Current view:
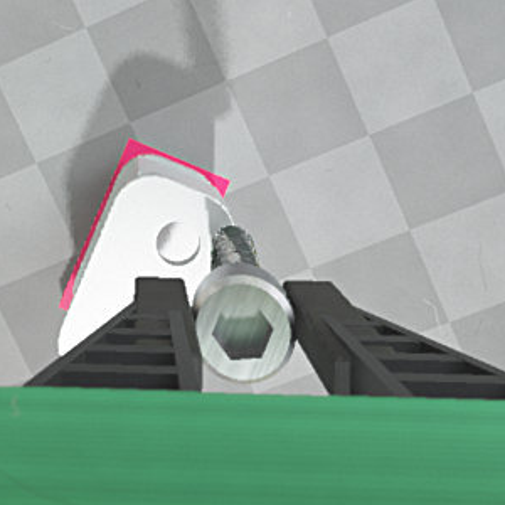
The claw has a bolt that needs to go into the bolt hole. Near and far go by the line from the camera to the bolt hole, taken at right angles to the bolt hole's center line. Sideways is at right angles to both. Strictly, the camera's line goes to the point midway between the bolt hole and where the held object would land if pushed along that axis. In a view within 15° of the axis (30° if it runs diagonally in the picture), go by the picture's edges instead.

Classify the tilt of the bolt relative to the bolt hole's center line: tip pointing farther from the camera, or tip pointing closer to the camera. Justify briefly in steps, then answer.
If it were straight, the bolt would be seen about 16° from end-on
It's seen about 11° from end-on
Its back end leans 16 - 11 = 5° closer to the camera, so its tip points farther from the camera
Answer: Farther
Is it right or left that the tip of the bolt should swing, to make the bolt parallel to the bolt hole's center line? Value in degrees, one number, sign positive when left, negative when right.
5
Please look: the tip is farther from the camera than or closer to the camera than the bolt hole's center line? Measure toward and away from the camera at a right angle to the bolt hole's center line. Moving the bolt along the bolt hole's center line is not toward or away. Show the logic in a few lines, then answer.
Tip at (232, 245), bolt hole at (178, 243)
Gap along the axis ≈ 0.8 mm
Pushed straight in, it lands at (232, 245)
Its miss has a component of 20.7 px farther from the camera
Scale that way ≈ 3.57 px/mm
Offset = 20.7 / 3.57 = 5.8 mm
Answer: Farther
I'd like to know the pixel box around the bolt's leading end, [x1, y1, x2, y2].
[211, 224, 253, 266]
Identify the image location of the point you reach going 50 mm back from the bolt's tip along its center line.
(238, 294)
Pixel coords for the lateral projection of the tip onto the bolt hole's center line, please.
(178, 244)
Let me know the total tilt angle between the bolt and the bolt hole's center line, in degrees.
7°
